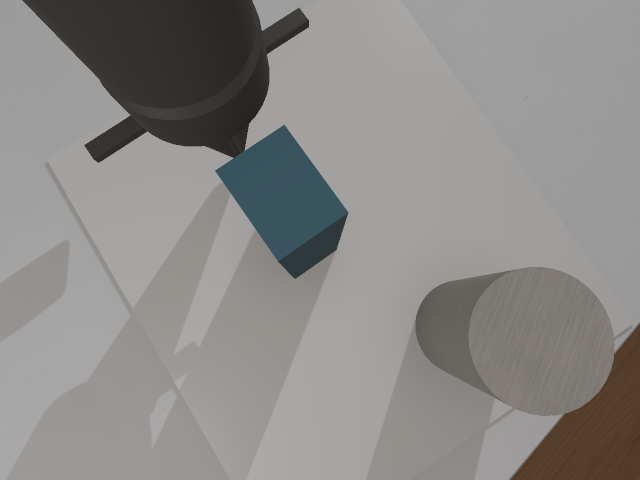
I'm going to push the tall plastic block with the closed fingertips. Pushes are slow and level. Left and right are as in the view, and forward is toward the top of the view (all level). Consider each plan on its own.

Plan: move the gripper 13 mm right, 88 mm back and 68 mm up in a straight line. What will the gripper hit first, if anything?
The tall plastic block

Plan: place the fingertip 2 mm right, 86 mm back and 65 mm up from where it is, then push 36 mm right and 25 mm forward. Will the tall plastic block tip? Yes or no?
Yes

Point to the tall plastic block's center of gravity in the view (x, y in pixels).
(290, 220)

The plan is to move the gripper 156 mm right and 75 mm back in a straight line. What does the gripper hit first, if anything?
The tall plastic block
